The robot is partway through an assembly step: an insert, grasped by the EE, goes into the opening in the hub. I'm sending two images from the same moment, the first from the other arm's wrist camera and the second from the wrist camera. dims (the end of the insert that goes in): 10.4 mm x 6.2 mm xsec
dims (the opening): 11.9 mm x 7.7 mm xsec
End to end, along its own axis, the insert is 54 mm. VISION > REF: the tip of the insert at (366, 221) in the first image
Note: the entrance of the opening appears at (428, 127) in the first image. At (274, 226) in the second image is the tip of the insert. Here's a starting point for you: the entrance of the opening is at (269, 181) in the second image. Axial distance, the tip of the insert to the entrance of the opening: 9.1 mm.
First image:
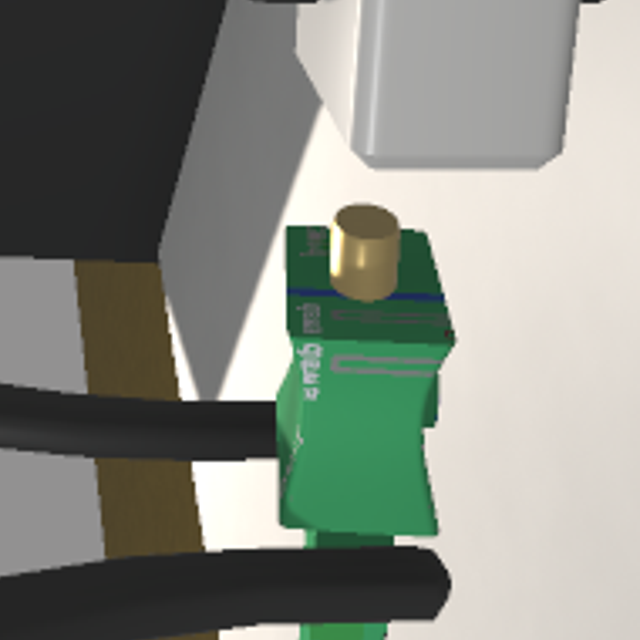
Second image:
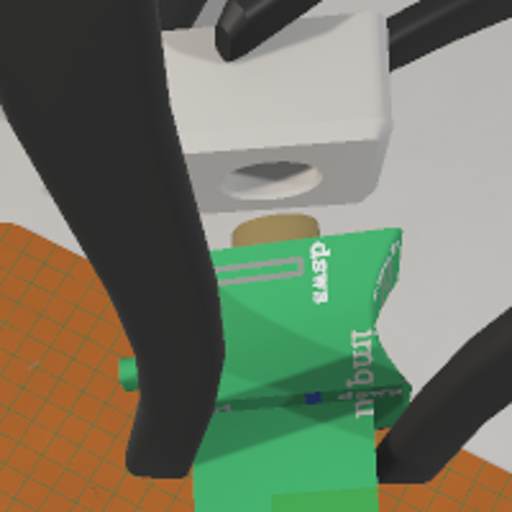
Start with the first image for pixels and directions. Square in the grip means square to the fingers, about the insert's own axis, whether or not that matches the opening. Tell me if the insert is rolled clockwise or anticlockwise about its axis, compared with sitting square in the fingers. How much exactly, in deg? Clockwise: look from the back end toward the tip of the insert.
16 deg anticlockwise
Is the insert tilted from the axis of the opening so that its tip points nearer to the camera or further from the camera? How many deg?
0 deg
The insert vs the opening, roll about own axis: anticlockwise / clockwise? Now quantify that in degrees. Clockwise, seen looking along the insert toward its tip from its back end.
7 deg anticlockwise
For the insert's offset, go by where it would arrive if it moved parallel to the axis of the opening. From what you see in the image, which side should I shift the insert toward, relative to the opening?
The right
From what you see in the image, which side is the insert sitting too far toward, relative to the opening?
The left
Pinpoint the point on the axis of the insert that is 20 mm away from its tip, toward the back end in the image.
(353, 415)
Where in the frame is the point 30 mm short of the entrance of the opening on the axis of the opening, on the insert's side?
(402, 423)
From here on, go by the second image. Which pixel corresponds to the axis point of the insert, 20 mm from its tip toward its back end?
(280, 381)
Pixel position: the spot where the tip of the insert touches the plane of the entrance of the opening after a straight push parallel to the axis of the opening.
(272, 159)
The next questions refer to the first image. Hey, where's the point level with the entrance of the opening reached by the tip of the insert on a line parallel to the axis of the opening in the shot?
(373, 126)
